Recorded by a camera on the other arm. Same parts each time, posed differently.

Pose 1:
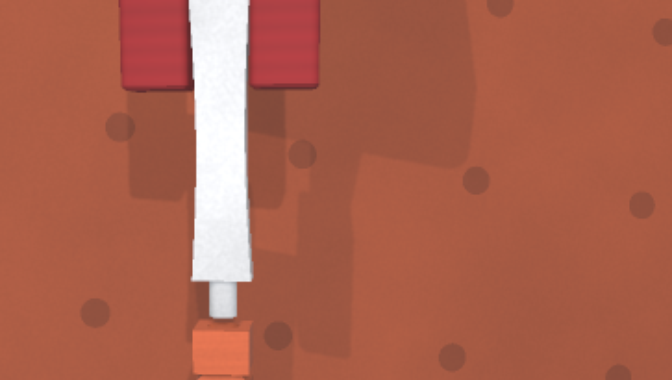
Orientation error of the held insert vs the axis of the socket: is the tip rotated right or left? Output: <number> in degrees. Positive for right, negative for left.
0

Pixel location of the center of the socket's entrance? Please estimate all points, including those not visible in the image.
(223, 325)

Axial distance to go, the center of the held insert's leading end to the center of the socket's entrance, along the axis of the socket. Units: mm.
1.7 mm

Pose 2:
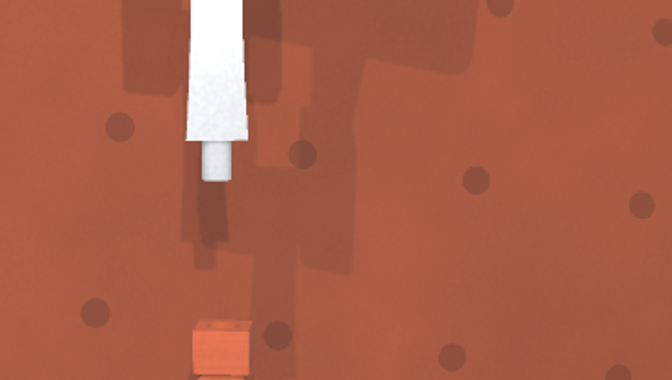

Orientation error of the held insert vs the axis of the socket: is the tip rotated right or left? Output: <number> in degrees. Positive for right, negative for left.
0

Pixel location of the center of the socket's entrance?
(223, 325)

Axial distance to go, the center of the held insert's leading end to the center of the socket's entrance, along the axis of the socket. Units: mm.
24.5 mm

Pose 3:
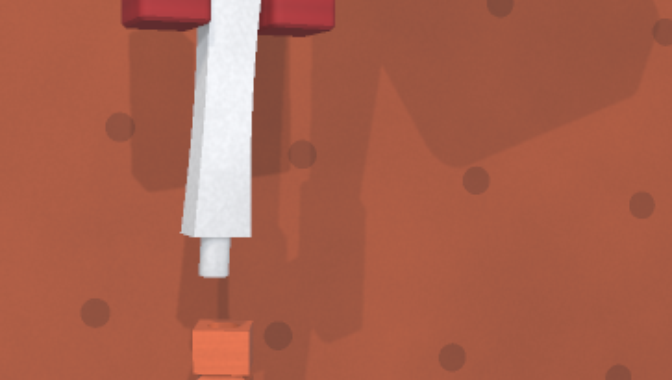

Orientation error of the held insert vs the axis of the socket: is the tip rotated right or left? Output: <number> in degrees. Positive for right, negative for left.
-4

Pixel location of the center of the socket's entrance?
(223, 325)

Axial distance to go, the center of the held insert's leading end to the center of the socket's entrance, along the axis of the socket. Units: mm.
10.2 mm
